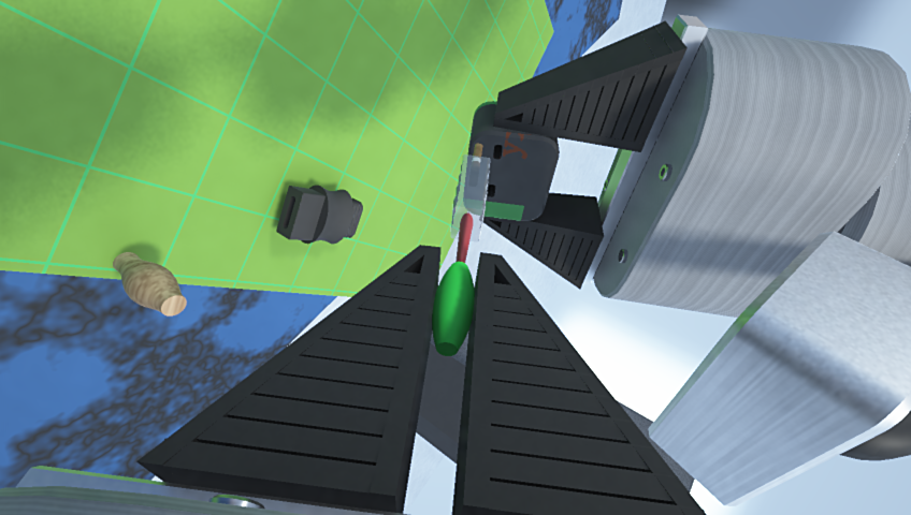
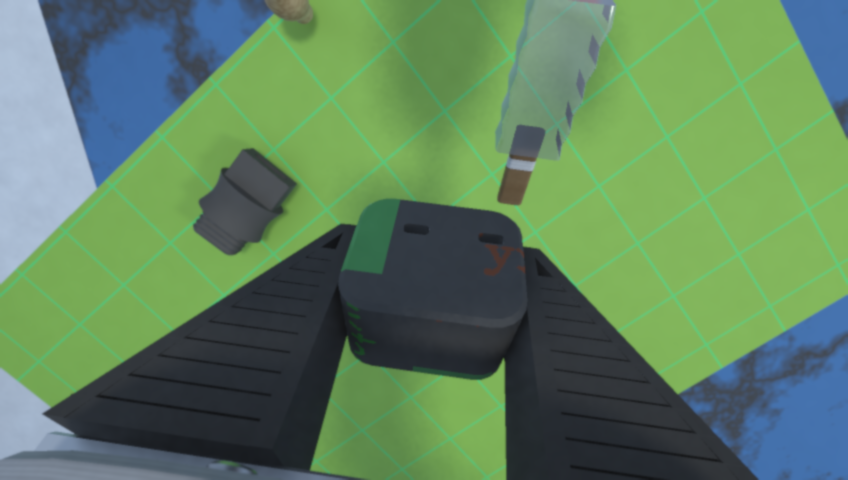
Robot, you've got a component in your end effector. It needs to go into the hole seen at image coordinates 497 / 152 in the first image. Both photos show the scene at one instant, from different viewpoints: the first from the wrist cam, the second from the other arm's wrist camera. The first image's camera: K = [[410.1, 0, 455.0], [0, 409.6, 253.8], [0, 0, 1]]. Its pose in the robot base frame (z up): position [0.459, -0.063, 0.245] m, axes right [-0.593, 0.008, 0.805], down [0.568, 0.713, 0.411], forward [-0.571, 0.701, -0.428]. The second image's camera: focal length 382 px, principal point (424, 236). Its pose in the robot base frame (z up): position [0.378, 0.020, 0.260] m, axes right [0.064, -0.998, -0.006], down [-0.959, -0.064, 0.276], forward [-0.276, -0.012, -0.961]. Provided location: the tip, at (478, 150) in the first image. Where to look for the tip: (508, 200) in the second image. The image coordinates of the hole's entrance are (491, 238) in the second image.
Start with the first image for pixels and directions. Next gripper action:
Move the component 6.2 mm right and 3.0 mm away from the camera. Then push it straight in.
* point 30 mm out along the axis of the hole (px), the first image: (494, 209)
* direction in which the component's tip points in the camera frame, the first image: [0.12, -0.68, 0.72]
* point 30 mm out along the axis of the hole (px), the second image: (530, 97)
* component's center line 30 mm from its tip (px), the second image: (557, 45)
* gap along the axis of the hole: 5.1 mm
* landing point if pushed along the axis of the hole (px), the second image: (503, 218)
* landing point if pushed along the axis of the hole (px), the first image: (479, 142)
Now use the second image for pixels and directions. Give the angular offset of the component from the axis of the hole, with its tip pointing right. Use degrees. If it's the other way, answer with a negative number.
-1
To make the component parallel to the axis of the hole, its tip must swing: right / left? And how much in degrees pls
right, 1°
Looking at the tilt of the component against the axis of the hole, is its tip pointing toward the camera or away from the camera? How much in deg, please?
toward, 1°
